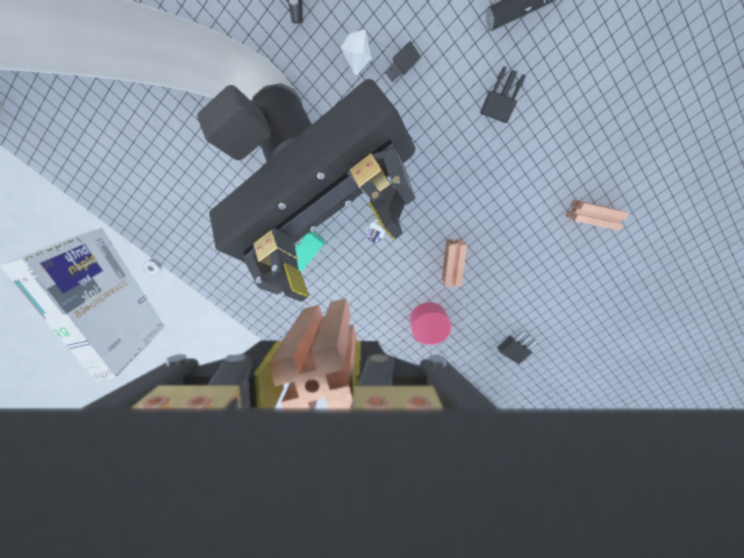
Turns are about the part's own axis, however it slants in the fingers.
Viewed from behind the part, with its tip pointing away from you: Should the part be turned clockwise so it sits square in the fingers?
yes
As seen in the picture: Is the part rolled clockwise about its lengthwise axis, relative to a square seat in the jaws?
no
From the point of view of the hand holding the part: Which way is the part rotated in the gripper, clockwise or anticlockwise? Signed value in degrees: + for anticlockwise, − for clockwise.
15
